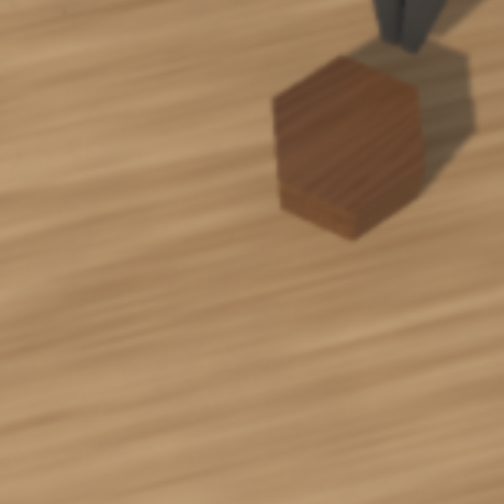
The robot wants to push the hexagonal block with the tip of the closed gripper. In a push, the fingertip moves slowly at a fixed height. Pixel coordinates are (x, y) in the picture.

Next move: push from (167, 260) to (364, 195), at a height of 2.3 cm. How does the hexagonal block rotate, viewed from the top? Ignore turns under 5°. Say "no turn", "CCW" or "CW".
CCW
